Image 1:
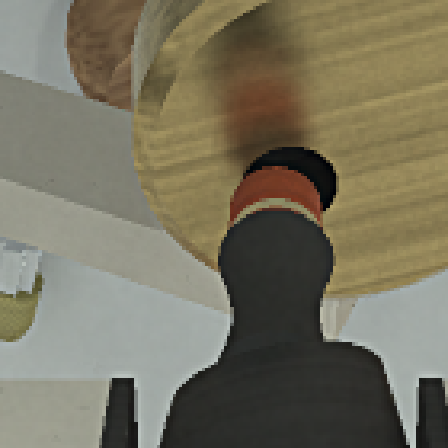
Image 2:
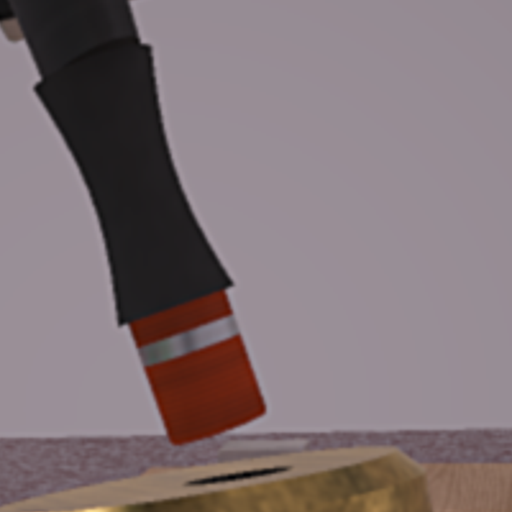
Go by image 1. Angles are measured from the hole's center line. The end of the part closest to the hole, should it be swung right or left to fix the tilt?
It should be swung left.
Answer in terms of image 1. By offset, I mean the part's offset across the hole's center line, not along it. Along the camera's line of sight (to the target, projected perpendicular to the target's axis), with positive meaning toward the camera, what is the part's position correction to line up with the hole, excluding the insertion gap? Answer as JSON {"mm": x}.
{"mm": -1.2}
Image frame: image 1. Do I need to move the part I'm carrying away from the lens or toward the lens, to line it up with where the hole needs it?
I need to move it away from the lens.
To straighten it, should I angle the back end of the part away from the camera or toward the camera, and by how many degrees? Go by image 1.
Away from the camera, 11 degrees
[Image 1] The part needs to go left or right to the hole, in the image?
Right
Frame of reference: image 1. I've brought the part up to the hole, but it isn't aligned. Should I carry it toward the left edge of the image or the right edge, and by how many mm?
The right edge, 1.8 mm
